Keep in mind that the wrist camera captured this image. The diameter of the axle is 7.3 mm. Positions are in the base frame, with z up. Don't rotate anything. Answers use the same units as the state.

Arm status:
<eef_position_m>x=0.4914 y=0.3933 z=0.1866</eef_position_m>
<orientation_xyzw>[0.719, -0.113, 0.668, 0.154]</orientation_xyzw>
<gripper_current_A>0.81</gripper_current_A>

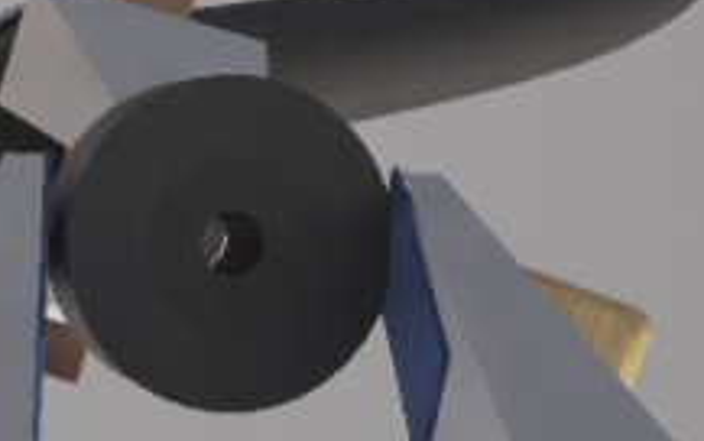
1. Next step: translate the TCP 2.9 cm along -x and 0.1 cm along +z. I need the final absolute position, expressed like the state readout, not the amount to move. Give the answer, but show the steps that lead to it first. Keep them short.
Now at x=0.4914 y=0.3933 z=0.1866
Move by x=-0.0290 y=0.0000 z=0.0010
x: 0.4914 - 0.0290 = 0.4624
y: 0.3933 + 0.0000 = 0.3933
z: 0.1866 + 0.0010 = 0.1876
Answer: x=0.4624 y=0.3933 z=0.1876
